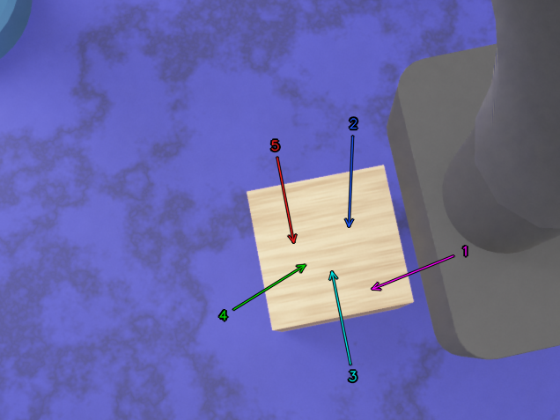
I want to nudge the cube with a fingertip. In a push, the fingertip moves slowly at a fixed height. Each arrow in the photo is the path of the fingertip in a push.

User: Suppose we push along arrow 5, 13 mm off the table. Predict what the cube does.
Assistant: It slides, and turns counterclockwise by about 10° (seen from above).
